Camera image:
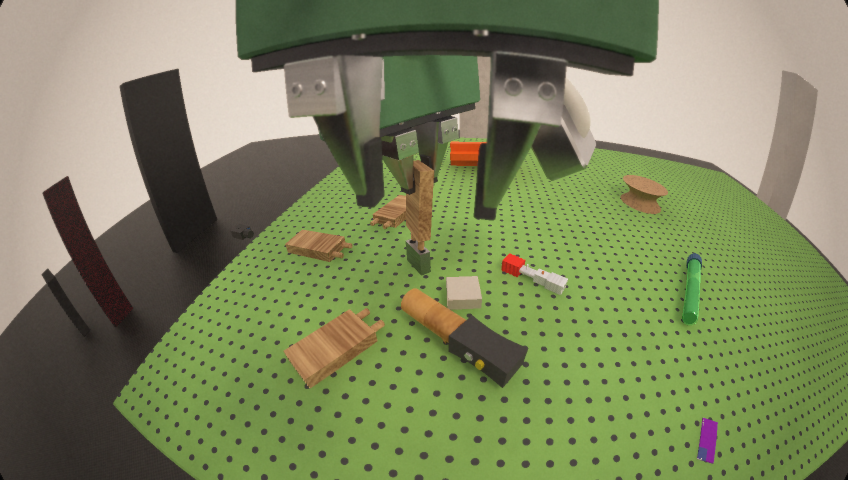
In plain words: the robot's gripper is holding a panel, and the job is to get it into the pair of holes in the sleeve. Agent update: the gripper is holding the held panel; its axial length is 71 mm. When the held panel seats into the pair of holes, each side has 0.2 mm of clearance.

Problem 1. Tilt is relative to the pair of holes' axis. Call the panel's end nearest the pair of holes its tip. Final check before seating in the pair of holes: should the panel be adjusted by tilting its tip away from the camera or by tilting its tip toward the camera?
It should be adjusted by tilting its tip 3° away from the camera.
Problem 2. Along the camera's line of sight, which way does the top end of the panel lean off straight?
Away from the camera
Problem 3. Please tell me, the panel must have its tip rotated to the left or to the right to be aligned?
To the right.
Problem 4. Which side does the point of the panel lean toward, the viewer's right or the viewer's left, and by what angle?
The viewer's left, 5°
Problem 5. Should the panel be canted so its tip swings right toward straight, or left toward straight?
Right
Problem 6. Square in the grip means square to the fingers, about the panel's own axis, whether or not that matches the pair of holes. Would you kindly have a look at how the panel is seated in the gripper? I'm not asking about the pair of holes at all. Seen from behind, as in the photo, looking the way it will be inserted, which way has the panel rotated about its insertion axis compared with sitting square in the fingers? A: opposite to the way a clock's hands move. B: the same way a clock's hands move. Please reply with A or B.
B
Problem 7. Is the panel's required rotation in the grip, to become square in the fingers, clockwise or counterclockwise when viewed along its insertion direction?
Counterclockwise
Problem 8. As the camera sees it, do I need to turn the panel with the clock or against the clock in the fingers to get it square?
against
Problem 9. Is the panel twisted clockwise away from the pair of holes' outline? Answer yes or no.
Yes
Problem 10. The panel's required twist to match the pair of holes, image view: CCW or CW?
CCW
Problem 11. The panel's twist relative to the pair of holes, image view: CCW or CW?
CW
